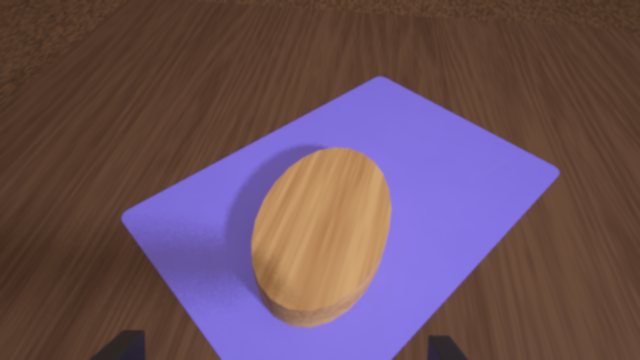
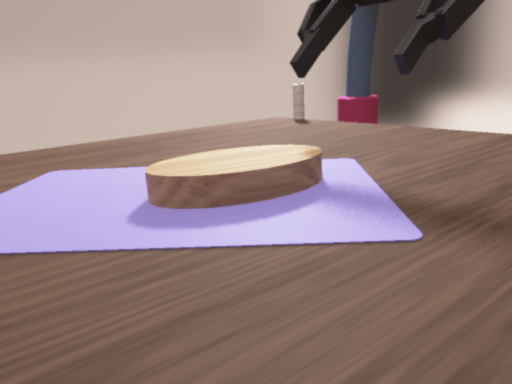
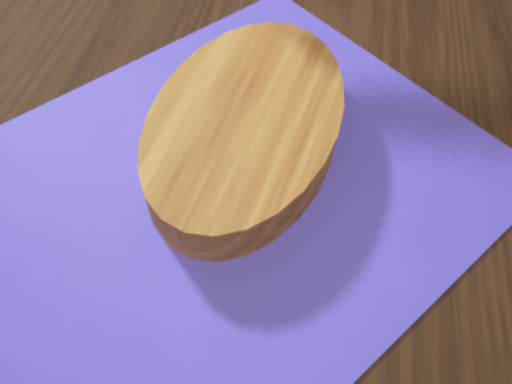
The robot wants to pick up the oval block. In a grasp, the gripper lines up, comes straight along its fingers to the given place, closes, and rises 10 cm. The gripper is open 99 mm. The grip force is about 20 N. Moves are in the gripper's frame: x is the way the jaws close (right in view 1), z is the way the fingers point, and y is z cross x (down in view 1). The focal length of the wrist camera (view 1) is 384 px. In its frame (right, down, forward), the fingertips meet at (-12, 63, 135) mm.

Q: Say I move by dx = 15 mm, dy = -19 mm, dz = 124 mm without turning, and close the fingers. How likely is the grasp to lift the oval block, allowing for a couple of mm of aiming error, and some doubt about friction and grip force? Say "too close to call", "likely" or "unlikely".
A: likely

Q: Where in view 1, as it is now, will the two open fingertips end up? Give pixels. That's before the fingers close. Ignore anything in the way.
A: (250, 225) and (399, 228)

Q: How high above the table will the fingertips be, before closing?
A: 18 mm
